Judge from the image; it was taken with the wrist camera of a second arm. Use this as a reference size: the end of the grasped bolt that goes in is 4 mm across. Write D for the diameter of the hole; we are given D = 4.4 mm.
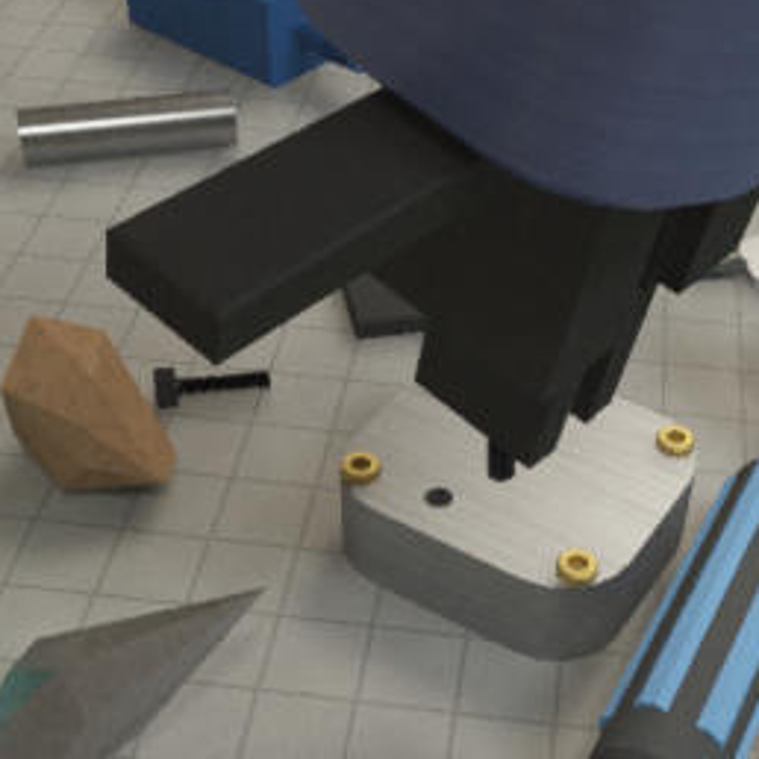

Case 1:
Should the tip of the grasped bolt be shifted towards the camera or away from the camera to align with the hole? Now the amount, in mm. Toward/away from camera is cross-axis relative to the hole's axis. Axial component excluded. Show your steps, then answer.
Tip at x=501, y=474, hole at x=438, y=497
Gap along the axis ≈ 13.9 mm
Pushed straight in, it lands at x=496, y=545
Its miss has a component of 44.3 px towards the camera
Scale that way ≈ 4.8 px/mm
Offset = 44.3 / 4.8 = 9.2 mm
Answer: 9.2 mm away
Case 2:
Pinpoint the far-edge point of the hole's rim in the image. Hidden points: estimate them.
x=439, y=487
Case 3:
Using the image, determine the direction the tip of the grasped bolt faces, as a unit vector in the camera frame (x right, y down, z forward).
[0.03, 0.80, 0.60]
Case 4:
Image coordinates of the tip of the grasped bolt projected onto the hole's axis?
x=441, y=426
